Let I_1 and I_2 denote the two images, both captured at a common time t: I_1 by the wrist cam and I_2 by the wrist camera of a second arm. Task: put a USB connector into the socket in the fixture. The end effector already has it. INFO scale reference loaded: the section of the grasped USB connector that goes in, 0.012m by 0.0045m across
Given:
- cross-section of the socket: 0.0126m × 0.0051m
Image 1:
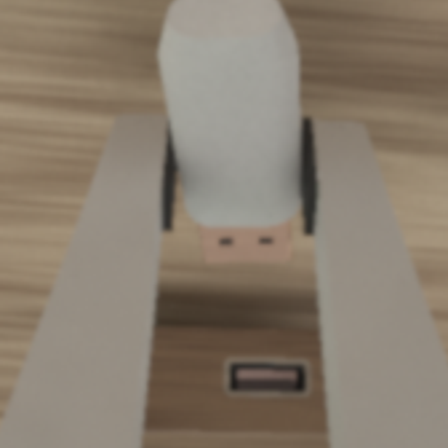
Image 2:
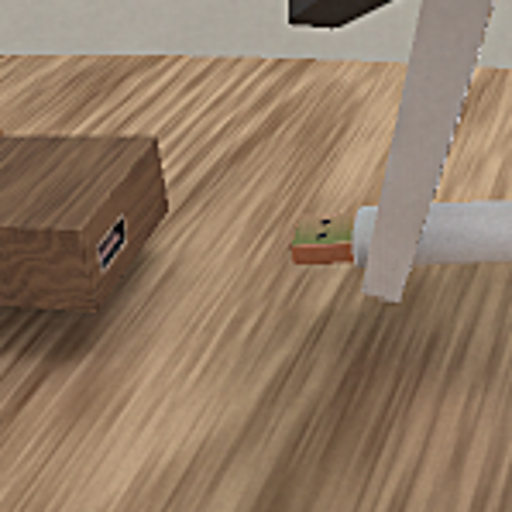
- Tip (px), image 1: (248, 248)
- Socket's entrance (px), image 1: (267, 377)
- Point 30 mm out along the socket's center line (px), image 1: (279, 278)
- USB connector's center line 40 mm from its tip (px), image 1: (229, 60)
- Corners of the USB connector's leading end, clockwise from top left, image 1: (205, 234), (291, 232), (292, 261), (204, 263)
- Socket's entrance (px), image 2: (112, 243)
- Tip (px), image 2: (297, 240)
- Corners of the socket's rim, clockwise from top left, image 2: (122, 216), (126, 238), (102, 271), (97, 248)
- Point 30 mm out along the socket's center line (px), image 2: (253, 250)
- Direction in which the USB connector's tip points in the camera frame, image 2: [-0.99, 0.03, 0.16]
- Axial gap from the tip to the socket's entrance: 37.4 mm
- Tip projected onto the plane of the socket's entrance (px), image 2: (121, 231)
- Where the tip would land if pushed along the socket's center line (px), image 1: (238, 376)
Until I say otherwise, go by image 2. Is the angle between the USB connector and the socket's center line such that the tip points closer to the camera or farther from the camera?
Closer
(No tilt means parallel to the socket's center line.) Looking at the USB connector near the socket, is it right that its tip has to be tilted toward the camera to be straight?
No
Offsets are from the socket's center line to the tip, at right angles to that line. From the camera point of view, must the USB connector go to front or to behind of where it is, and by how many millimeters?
To front, 4.1 mm
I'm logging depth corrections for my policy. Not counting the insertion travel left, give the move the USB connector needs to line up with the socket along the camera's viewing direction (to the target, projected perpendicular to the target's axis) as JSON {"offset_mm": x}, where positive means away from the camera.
{"offset_mm": -4.1}
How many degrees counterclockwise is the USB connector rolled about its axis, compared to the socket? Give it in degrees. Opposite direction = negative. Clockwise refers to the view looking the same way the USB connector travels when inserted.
0.0
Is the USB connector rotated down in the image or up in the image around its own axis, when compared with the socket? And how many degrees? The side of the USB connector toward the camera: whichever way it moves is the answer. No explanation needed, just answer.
0.0°
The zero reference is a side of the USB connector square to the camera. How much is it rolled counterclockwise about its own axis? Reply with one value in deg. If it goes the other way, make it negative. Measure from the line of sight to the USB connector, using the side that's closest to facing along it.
+29.7
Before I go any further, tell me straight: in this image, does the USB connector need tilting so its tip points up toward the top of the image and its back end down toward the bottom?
Yes
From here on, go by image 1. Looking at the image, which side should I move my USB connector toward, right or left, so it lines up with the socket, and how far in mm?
Right, 4.8 mm
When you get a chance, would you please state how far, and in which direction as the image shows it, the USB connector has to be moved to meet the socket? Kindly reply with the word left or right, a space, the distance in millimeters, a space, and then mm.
right 4.8 mm
